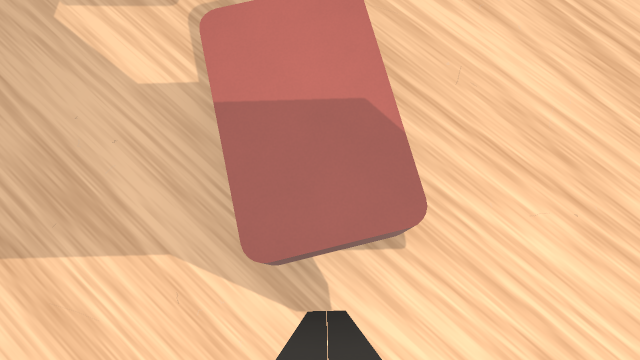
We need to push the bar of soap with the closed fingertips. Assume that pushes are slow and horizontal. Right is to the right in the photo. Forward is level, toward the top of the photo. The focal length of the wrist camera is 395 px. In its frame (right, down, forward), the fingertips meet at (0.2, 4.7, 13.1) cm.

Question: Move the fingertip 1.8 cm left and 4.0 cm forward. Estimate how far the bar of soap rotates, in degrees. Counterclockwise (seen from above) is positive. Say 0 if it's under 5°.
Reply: -14
